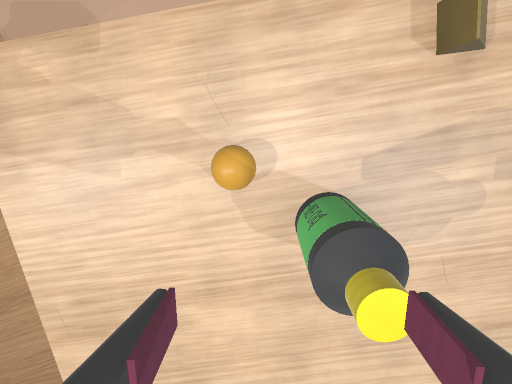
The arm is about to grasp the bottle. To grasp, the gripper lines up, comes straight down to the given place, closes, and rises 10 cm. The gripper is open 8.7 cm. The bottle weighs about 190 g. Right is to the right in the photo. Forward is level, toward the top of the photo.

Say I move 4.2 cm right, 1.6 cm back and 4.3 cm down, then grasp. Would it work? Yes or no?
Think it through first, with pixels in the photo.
Open fingertips: [278, 285] and [443, 287]
Their height above the table: 10.7 cm
Way in: clear.
The fingers overlap it by 2.3 cm from their tips.
Width at the pads: 2.9 cm
Once gripped, the pads press on it about 20° from head-on.
Weight: about 190 g
Center of mass: [343, 248], 0.1 cm horizontally from the middle of where it's gripped
The pads can hold that.
Answer: Yes
